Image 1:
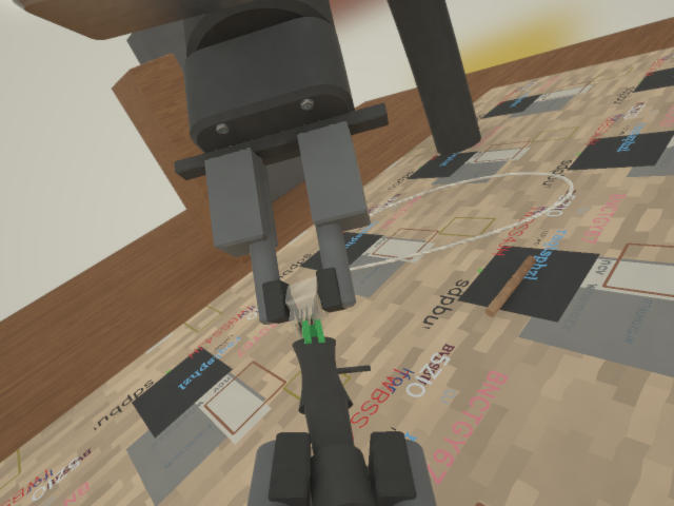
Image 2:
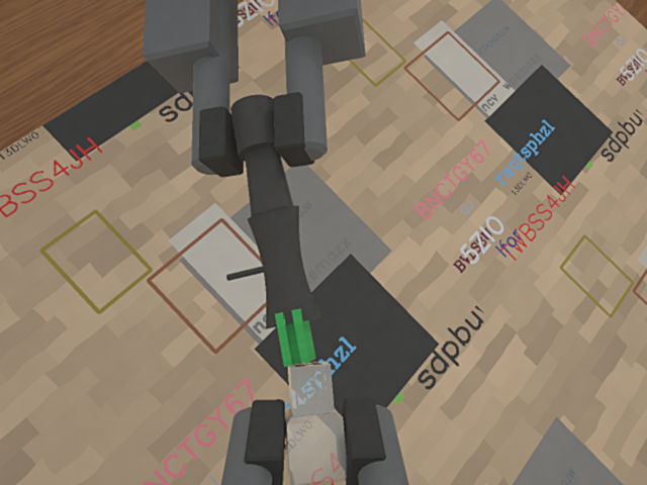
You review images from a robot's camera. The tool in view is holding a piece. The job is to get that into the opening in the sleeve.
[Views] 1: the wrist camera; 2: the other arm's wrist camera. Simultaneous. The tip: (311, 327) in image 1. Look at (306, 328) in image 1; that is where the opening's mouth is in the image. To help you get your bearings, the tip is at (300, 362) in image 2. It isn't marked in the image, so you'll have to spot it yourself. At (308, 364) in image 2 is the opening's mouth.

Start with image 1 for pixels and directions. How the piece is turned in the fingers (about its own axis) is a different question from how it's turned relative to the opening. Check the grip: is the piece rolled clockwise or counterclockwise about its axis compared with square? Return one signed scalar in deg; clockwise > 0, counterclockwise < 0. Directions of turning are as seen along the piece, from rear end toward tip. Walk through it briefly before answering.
Across its tip, its midline runs from (302, 328) to (320, 326)
Square in the fingers, that would run from (302, 328) to (320, 326)
So it's rolled about 0°
Answer: 0
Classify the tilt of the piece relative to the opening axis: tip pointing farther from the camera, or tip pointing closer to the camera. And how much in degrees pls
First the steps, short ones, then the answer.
Tip at (311, 327)
50 mm back along its center line: (333, 448)
If it were straight, that would be at (309, 457)
The difference has a component of 8.0 px closer to the camera
At about 3.07 px/mm, that's 8.0 / 3.07 = 2.6 mm
Its rear end leans asin(2.6 / 50) = 3° that way, so its tip points farther from the camera
Answer: Farther, 3°
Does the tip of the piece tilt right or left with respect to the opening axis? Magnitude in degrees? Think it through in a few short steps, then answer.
Tip at (311, 327)
50 mm back along its center line: (333, 448)
If it were straight, that would be at (309, 457)
The difference has a component of 23.6 px right
At about 4.41 px/mm, that's 23.6 / 4.41 = 5.4 mm
Its rear end leans asin(5.4 / 50) = 6° that way, so its tip points left
Answer: Left, 6°
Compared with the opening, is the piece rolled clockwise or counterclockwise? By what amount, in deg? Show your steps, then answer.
Across its tip, its midline runs from (302, 328) to (320, 326)
Matched to the opening, that would run from (302, 331) to (319, 324)
So it's rolled about 21° clockwise
Answer: Clockwise, 21°
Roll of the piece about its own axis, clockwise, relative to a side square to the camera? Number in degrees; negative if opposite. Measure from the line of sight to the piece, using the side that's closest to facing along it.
8
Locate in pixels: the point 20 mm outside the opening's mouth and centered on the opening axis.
(305, 368)
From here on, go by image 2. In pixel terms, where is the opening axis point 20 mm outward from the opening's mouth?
(302, 280)
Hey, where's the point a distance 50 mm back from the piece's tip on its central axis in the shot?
(264, 166)
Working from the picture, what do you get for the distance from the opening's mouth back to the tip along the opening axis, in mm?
0.6 mm
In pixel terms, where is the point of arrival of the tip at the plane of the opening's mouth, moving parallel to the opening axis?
(300, 365)
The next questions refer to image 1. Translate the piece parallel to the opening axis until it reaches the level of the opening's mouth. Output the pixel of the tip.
(311, 326)
